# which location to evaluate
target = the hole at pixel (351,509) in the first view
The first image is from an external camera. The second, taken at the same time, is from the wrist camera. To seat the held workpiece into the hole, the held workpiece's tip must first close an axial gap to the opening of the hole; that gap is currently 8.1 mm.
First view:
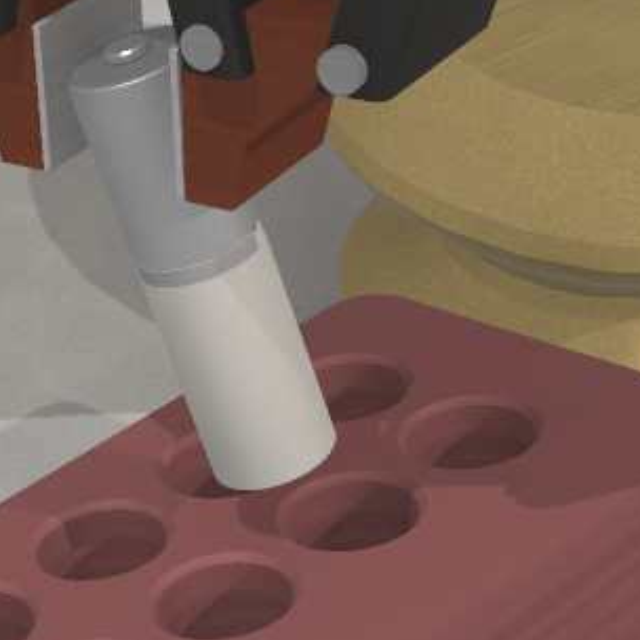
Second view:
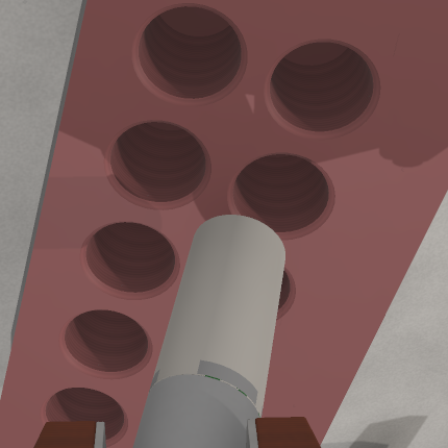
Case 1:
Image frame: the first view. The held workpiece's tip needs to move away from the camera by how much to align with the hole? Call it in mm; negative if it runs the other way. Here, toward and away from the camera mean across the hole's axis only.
0

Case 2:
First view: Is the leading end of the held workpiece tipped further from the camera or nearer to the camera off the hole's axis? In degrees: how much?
0°
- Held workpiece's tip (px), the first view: x=275, y=455
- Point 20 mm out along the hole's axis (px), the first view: x=328, y=354
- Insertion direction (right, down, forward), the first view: [0.17, 0.87, 0.47]
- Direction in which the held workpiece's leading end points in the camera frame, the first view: [0.33, 0.83, 0.44]
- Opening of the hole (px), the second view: x=280, y=197
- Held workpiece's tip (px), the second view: x=239, y=248
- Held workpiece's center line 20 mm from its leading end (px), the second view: x=215, y=356
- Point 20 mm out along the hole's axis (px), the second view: x=285, y=286
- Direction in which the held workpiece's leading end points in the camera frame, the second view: [0.22, -0.51, 0.83]
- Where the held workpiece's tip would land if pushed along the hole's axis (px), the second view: x=239, y=215
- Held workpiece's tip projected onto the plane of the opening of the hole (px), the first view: x=285, y=517

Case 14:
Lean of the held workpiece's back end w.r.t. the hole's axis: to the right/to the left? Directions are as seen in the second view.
Left

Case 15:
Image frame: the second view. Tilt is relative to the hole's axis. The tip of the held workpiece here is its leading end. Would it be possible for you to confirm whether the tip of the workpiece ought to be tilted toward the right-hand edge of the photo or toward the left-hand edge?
It ought to be tilted toward the left-hand edge.
